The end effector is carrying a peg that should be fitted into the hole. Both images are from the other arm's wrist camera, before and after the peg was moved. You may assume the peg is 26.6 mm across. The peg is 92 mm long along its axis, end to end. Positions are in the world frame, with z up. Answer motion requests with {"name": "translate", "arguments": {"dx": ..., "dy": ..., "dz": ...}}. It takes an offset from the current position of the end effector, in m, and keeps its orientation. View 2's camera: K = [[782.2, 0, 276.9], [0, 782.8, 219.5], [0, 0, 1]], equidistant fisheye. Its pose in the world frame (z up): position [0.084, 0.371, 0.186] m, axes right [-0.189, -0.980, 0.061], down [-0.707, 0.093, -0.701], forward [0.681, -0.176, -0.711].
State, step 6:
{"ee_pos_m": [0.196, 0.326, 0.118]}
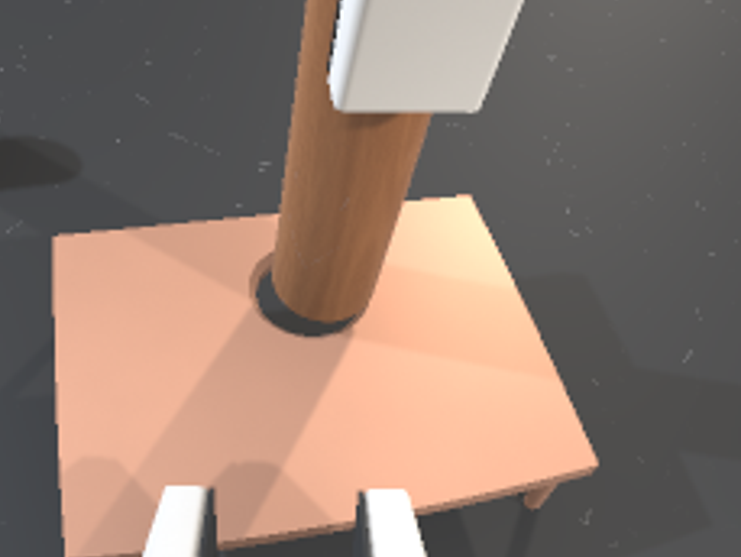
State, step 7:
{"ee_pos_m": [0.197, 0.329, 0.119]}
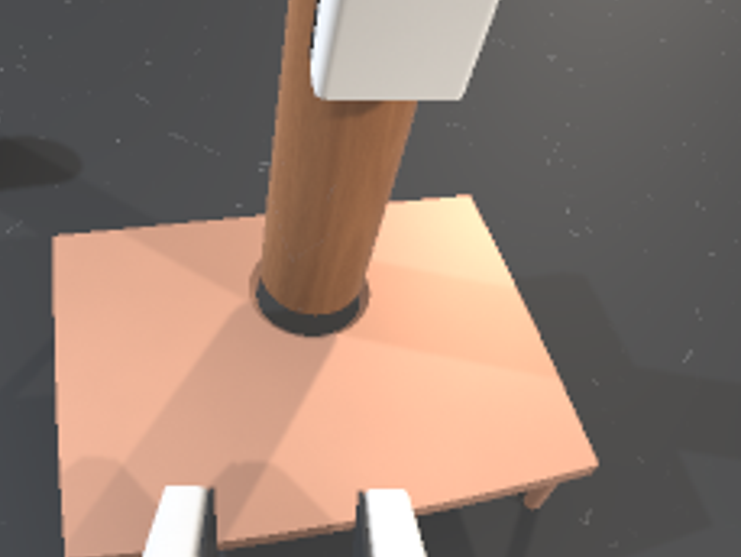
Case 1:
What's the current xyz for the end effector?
[0.197, 0.329, 0.119]
